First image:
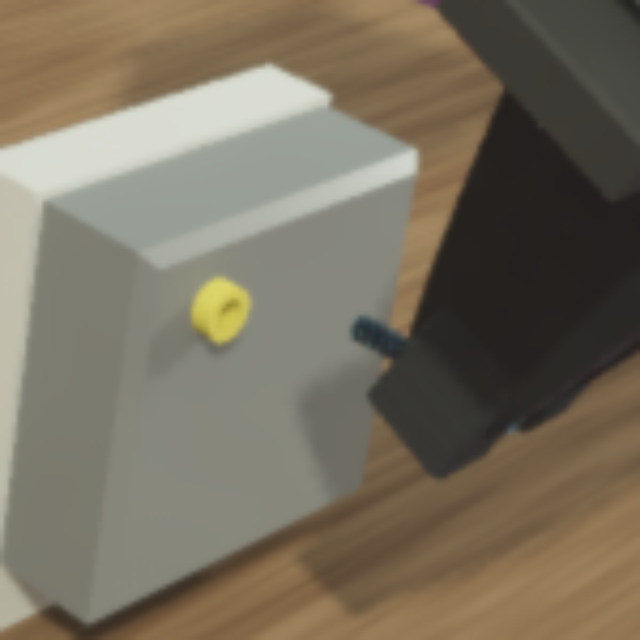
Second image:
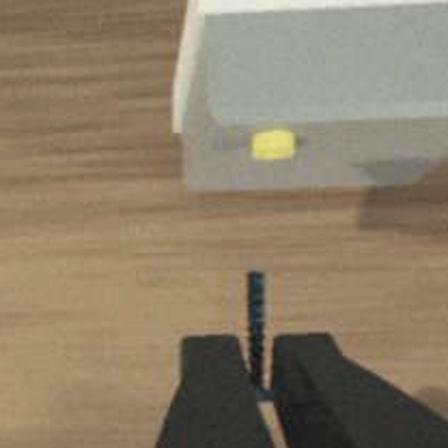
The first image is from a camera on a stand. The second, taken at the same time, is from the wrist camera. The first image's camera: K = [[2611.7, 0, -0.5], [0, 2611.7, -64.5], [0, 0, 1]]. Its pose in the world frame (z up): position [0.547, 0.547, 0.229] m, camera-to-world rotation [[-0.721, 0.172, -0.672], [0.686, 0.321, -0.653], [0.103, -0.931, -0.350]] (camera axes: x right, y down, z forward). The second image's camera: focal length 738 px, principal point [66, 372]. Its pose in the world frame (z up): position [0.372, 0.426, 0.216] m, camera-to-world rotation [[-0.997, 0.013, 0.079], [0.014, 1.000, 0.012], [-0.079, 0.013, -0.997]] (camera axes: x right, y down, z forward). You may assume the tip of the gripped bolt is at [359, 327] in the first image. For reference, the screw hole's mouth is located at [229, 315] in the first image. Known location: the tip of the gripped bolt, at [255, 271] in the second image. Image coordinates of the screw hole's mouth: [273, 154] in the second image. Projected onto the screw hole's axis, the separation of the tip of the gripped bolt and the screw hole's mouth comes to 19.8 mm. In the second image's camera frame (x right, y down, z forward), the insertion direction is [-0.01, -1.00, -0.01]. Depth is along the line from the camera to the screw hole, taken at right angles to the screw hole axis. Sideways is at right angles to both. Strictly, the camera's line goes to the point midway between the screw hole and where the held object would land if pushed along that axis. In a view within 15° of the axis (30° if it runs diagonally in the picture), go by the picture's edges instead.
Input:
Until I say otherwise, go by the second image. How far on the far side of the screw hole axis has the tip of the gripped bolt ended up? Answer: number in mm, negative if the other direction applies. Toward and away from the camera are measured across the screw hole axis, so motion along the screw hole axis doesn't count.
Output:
-10
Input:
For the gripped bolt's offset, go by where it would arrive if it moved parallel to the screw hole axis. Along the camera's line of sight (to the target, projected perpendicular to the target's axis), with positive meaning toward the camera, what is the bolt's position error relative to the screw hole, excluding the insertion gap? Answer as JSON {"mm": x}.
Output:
{"mm": 10}
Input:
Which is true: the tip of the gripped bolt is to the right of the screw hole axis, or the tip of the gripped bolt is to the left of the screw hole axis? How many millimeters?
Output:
3 mm left
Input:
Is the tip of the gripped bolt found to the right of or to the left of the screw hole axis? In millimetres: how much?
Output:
3 mm left
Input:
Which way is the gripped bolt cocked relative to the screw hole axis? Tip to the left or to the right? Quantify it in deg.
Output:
0 degrees
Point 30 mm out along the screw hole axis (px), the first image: [452, 440]
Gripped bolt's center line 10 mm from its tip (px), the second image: [256, 338]
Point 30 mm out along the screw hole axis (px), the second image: [275, 341]
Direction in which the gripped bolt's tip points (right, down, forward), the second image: [0.00, -1.00, 0.00]
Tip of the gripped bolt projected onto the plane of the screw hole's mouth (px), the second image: [254, 137]
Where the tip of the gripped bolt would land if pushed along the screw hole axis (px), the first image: [212, 248]
